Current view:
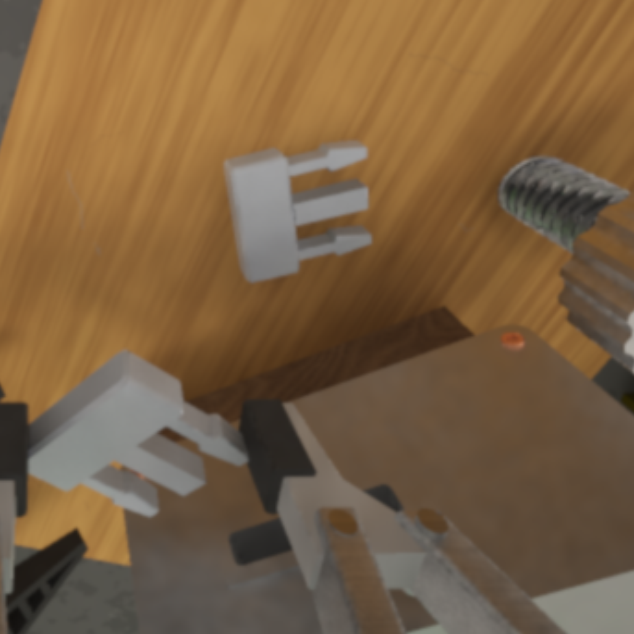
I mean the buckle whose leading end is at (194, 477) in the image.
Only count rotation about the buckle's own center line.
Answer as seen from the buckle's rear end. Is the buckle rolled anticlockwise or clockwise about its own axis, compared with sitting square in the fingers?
Clockwise

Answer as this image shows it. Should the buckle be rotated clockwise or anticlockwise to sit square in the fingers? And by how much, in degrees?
Anticlockwise, 8°
